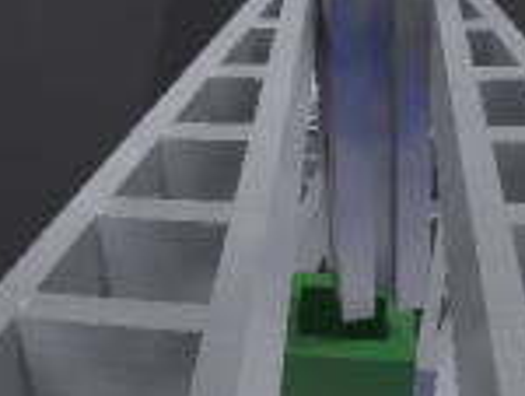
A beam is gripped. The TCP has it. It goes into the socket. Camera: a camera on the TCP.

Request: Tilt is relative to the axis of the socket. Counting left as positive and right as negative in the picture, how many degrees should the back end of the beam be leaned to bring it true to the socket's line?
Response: -5°
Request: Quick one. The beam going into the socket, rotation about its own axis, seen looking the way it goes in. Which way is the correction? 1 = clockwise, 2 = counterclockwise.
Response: 1
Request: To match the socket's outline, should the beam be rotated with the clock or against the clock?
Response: with
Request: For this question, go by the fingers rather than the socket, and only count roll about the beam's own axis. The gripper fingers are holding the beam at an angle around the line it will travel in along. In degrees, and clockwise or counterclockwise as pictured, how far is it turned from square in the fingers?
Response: 13 degrees, counterclockwise
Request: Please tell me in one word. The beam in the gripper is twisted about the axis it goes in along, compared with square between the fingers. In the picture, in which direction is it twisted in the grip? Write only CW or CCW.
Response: CCW
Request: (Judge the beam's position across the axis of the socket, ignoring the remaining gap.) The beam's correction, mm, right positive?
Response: -5 mm
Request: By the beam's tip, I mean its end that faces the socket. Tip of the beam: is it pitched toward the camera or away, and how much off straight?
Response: Away, 11°
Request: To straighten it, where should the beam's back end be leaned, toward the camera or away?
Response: It should be leaned away from the camera.
